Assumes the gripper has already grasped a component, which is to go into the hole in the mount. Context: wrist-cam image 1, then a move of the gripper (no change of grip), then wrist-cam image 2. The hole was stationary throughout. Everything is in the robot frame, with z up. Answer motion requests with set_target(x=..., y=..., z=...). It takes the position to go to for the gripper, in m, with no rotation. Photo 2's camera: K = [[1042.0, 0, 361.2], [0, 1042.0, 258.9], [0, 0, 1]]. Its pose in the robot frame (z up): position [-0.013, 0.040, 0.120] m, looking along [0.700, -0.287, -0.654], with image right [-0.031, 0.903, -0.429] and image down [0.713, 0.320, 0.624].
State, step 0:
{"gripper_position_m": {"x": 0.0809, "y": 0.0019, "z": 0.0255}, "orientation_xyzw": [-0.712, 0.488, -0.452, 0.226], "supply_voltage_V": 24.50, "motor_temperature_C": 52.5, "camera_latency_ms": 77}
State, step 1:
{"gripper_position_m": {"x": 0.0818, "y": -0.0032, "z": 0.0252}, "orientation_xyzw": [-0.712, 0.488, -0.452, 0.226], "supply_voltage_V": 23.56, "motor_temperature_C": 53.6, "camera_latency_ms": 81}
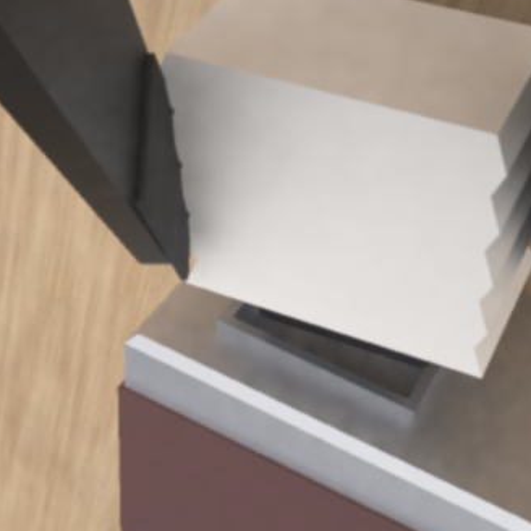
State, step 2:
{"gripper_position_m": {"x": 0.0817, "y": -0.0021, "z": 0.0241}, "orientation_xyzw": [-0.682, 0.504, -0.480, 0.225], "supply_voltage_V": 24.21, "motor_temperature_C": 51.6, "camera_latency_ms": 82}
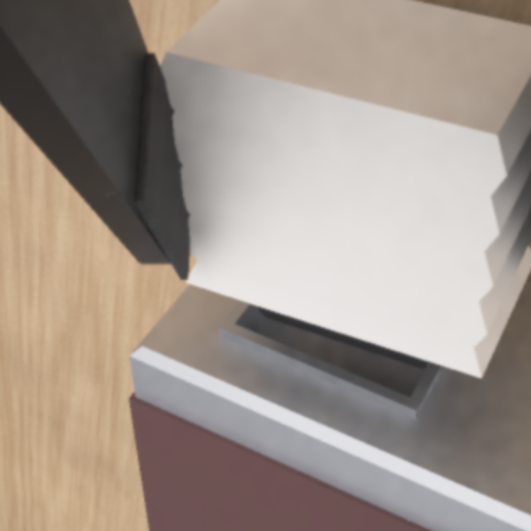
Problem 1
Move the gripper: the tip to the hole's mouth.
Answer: set_target(x=0.0849, y=-0.0044, z=0.0243)
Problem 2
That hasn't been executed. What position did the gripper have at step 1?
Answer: {"x": 0.0818, "y": -0.0032, "z": 0.0252}
